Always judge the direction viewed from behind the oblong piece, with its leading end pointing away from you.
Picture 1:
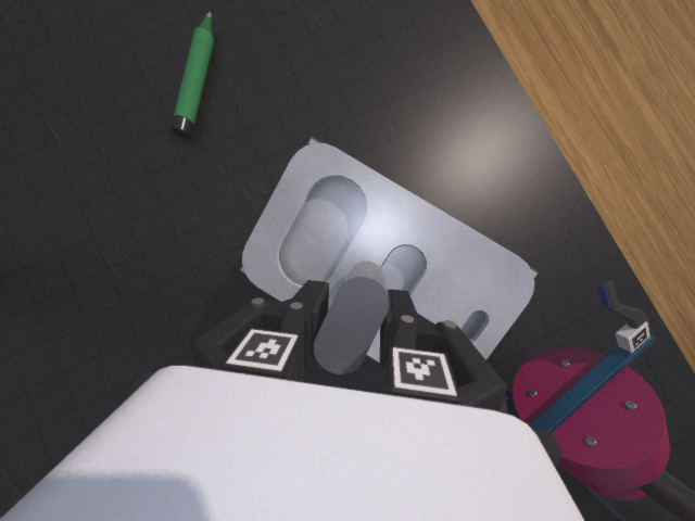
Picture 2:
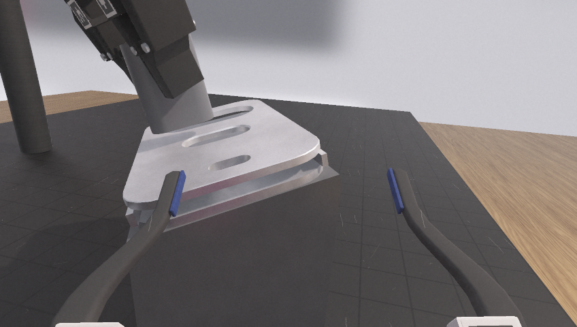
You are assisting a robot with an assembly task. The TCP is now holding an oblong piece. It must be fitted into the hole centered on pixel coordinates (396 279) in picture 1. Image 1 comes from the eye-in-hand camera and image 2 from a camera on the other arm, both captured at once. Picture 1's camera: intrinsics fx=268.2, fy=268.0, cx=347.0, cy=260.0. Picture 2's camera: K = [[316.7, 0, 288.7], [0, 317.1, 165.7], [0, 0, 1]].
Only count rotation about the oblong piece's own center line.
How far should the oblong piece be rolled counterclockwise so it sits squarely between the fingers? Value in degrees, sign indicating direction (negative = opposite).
20

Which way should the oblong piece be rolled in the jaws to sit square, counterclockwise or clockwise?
Counterclockwise
